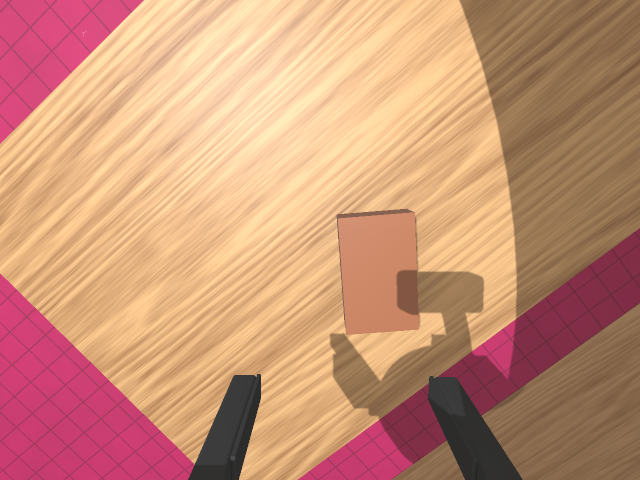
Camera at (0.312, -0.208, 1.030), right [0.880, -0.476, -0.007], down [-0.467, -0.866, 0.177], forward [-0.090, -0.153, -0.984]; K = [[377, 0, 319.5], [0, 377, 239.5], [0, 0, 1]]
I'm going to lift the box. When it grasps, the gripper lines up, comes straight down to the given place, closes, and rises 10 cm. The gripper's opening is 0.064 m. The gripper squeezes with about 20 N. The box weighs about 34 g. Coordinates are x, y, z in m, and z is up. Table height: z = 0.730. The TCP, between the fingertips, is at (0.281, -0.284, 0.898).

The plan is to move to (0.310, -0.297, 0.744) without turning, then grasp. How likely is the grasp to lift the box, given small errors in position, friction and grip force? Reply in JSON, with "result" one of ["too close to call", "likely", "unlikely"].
{"result": "too close to call"}
